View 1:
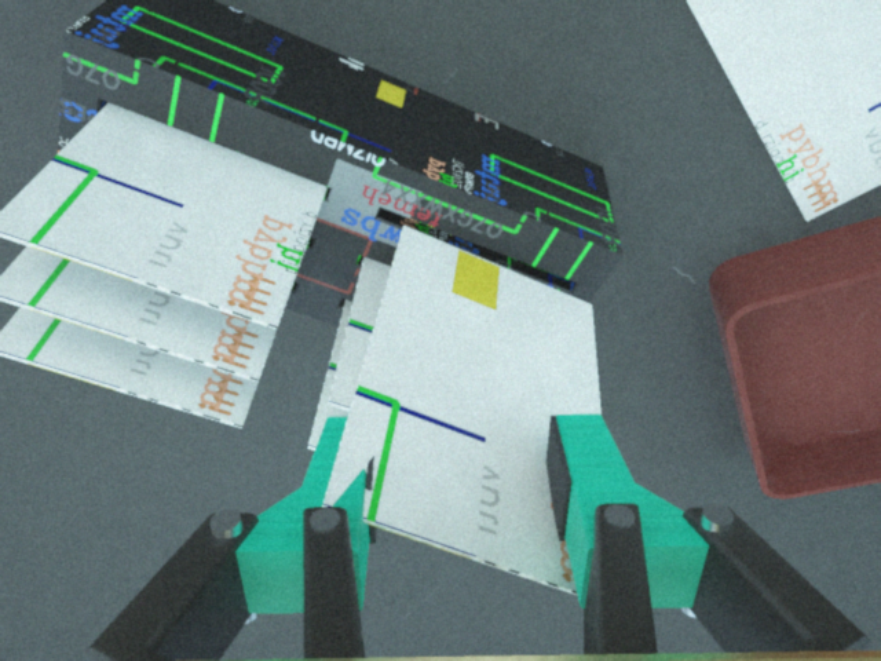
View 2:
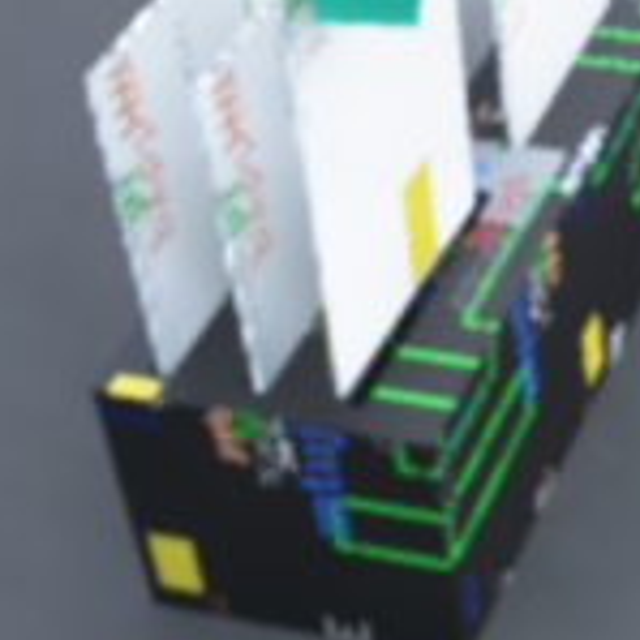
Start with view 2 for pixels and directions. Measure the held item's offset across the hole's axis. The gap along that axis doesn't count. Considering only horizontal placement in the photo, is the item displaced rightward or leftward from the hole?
It's displaced leftward.
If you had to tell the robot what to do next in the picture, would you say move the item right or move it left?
I'd say move it right.
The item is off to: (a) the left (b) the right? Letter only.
a
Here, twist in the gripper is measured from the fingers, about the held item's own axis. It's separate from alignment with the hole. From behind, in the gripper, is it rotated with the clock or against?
with
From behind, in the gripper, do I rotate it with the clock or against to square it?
against
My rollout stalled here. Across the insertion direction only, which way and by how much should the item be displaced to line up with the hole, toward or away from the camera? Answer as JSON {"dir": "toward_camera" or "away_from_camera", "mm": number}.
{"dir": "away_from_camera", "mm": 5.2}
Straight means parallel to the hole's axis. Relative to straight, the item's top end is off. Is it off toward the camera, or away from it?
away
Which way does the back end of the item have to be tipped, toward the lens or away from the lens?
Toward the lens
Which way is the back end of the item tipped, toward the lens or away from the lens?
Away from the lens
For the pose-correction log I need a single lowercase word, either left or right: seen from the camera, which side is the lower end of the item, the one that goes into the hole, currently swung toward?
left
